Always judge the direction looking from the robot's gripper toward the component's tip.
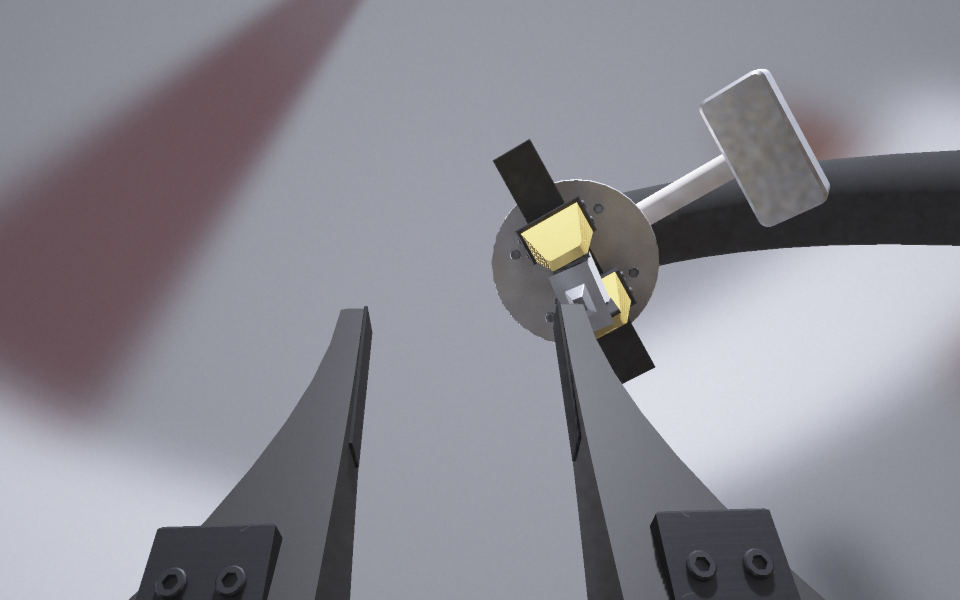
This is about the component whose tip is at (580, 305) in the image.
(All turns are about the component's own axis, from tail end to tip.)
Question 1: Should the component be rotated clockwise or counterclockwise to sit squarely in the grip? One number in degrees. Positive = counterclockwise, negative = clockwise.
-5

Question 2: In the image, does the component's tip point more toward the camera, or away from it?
Toward

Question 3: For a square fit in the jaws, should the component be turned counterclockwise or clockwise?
Clockwise
